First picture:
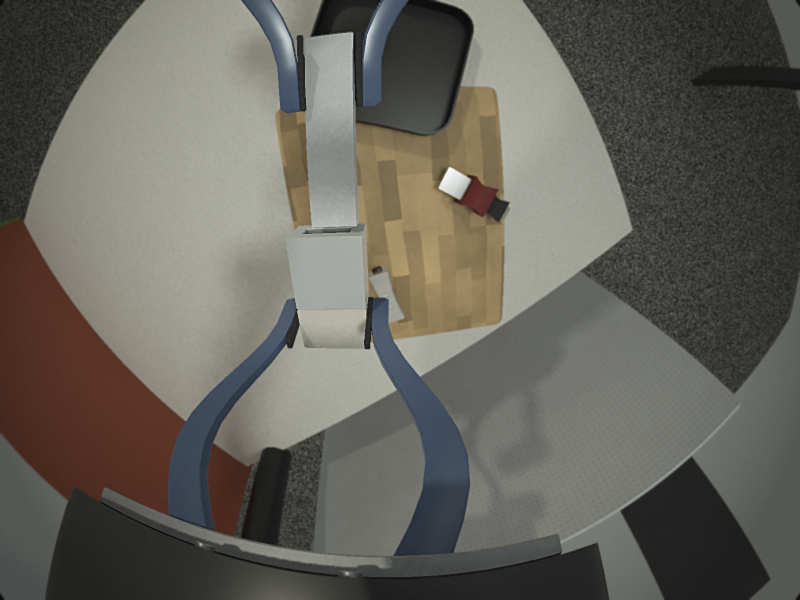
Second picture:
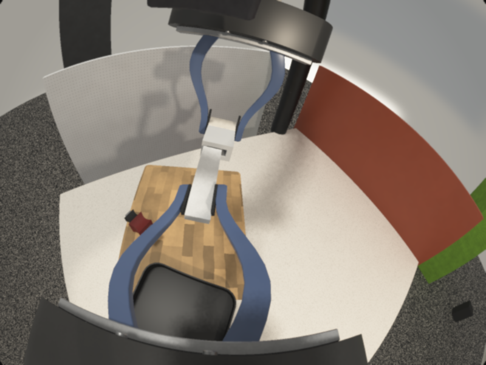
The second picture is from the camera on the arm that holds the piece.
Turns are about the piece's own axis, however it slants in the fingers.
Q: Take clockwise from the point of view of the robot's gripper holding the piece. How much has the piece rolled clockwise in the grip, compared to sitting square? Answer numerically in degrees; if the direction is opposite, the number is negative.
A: 16.1
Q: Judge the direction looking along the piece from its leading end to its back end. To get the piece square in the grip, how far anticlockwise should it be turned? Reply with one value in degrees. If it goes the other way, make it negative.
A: -16.1
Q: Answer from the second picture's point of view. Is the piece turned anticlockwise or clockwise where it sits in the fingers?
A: clockwise
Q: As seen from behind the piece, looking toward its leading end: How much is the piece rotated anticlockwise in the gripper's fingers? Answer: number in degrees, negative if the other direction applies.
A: -16.1
